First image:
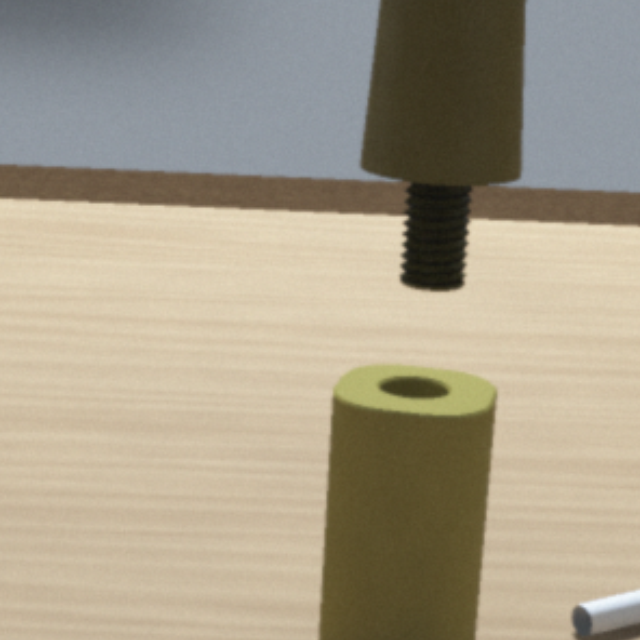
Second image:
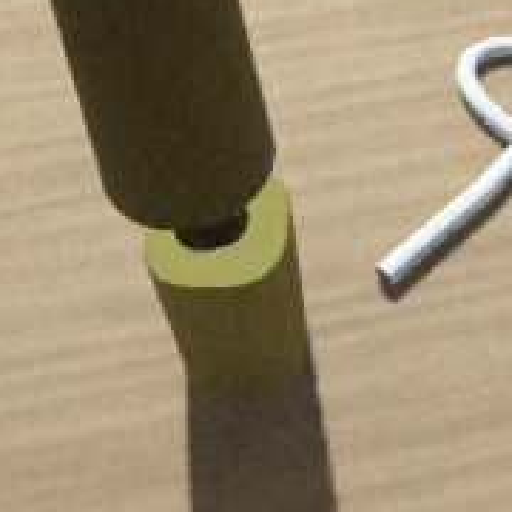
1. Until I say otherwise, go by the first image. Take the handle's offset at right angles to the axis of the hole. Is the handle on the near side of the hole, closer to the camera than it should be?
Yes

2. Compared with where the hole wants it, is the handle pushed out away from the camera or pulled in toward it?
Pulled in

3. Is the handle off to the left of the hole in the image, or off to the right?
It's off to the right.

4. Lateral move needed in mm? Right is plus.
-1 mm

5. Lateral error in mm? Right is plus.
1 mm
